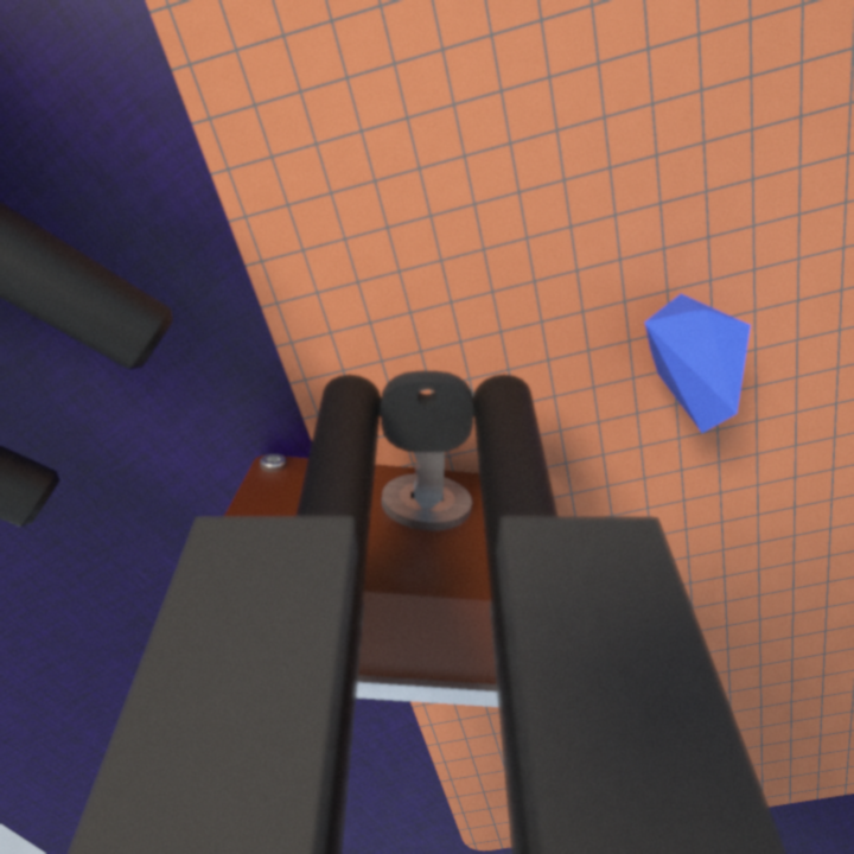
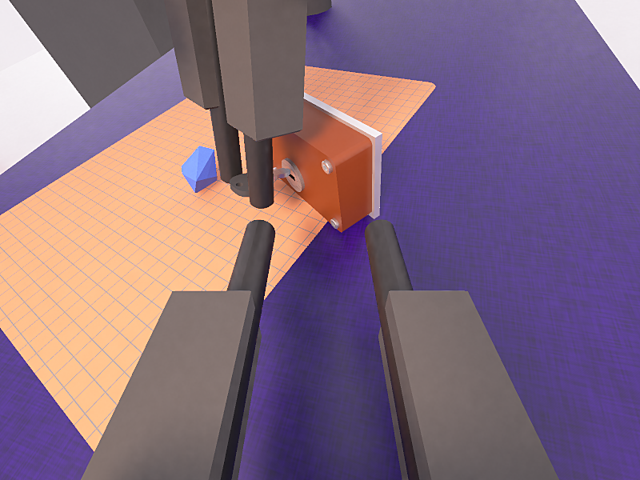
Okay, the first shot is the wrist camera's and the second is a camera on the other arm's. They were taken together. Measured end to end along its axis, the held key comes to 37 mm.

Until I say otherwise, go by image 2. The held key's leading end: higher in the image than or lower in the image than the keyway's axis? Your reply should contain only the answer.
higher
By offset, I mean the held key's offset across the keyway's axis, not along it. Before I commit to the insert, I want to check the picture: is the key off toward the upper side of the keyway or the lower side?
It's off toward the upper side in the picture.
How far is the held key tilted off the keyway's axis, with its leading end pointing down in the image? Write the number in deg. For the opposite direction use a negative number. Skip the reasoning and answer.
9
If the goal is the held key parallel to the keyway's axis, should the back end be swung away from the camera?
yes
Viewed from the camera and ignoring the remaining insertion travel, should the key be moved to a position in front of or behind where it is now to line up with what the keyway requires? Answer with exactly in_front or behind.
behind
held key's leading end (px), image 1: [427, 504]
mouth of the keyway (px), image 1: [427, 496]
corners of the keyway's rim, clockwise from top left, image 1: [410, 491], [443, 494], [444, 501], [410, 498]
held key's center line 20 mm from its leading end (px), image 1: [427, 440]
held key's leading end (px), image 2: [289, 171]
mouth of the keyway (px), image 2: [291, 176]
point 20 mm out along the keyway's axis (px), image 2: [263, 192]
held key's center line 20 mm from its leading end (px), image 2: [260, 180]
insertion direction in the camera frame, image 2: [0.80, -0.53, 0.28]
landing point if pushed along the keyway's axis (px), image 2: [290, 170]
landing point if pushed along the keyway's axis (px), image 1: [426, 506]
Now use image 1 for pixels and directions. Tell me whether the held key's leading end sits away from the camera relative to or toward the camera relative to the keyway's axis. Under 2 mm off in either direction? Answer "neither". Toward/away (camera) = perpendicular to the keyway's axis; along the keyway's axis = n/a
toward
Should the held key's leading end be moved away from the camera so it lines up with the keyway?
yes
